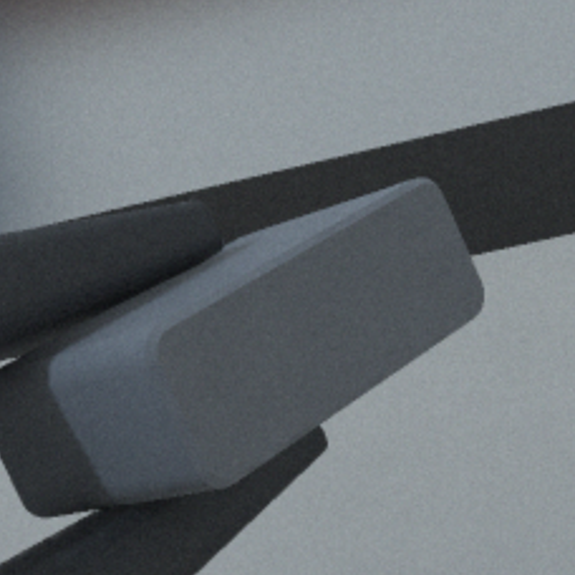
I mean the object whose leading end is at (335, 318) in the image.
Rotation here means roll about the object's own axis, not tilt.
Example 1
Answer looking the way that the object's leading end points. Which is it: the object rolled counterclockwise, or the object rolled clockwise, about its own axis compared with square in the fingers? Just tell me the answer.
clockwise

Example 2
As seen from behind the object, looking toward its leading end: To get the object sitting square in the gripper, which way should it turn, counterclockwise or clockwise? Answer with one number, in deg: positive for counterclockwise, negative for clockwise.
+4

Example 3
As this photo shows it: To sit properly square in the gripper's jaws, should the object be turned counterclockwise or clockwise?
clockwise
